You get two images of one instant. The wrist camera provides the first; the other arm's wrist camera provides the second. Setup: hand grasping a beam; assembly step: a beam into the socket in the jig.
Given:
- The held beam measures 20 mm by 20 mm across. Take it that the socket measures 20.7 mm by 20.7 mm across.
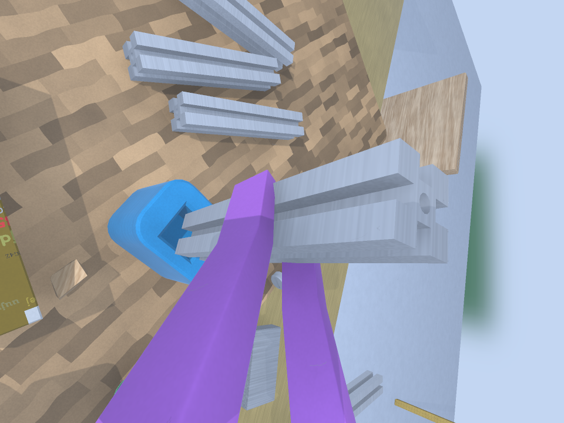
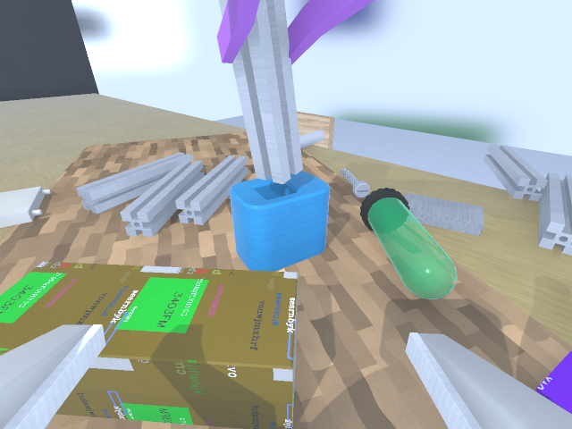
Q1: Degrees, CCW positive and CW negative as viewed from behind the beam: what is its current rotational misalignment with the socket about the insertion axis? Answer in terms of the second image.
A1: 23°
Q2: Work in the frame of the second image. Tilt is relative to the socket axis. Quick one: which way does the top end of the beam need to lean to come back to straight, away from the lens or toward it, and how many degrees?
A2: Away from the lens, 5°
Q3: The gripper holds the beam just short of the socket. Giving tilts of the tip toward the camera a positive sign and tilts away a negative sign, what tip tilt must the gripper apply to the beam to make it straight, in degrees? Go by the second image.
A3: +5°
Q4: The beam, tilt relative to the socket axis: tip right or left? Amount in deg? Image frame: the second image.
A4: right, 7°
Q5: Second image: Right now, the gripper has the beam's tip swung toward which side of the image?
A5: Right
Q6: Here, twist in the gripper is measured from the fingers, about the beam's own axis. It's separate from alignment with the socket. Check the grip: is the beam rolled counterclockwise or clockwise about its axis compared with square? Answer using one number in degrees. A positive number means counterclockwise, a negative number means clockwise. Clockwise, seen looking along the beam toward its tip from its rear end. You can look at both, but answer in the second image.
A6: 23
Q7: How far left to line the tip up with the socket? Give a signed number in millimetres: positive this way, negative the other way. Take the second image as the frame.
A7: 2.9
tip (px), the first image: (199, 239)
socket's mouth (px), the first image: (189, 232)
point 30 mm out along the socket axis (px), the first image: (221, 233)
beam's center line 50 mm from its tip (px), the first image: (252, 230)
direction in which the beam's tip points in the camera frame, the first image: [-0.60, 0.12, 0.79]
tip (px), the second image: (279, 173)
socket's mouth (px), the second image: (275, 188)
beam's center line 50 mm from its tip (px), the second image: (265, 83)
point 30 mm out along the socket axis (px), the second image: (274, 139)
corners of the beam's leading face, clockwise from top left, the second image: (256, 178), (276, 164), (303, 169), (283, 184)
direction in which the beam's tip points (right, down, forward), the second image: [0.13, 0.82, 0.55]
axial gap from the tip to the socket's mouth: 9.8 mm
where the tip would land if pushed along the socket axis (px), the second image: (280, 188)
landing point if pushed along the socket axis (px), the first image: (189, 238)
